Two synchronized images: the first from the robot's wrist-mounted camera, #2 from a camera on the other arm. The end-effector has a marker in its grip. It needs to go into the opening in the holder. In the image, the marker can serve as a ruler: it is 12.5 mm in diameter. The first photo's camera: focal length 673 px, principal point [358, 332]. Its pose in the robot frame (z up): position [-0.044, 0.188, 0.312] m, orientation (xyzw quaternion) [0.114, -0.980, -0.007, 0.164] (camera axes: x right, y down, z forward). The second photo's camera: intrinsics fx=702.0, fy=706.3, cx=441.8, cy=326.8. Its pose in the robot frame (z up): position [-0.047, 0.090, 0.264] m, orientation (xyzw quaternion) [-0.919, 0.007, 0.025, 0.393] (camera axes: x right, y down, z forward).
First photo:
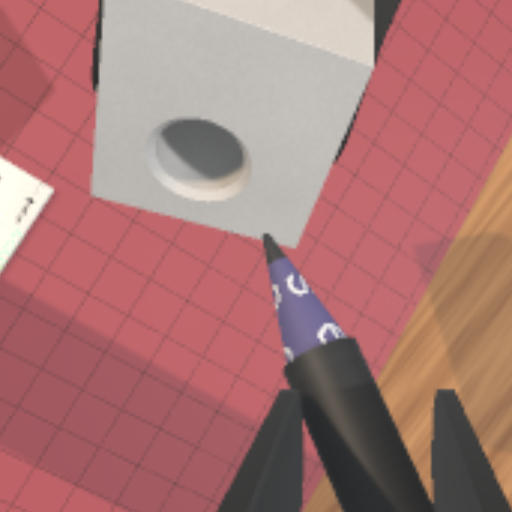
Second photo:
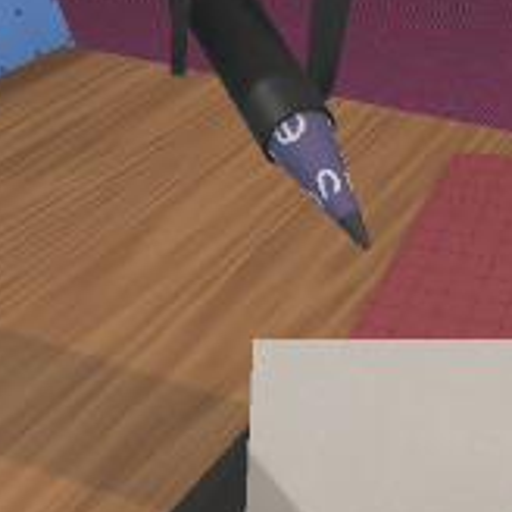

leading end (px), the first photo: [265, 235]
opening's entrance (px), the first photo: [199, 162]
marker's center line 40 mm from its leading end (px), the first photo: [366, 461]
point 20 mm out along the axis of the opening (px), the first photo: [180, 244]
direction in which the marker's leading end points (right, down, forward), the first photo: [-0.41, -0.88, 0.24]
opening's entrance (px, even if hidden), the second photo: [453, 368]
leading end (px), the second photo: [367, 247]
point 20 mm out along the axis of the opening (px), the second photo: [453, 237]
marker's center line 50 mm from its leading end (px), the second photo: [226, 17]
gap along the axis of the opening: 17 mm
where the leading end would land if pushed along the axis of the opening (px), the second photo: [365, 364]
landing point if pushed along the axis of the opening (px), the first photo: [274, 165]
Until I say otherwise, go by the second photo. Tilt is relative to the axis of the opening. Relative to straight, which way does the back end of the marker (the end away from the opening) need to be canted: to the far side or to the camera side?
Camera side
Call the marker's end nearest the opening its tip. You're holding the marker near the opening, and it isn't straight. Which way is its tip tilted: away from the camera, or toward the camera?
toward
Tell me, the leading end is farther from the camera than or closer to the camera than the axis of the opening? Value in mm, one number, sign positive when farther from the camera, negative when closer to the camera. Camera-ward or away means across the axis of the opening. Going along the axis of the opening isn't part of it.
-4
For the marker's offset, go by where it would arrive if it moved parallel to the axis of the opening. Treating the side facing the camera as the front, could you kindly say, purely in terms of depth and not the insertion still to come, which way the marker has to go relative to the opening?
Toward the back
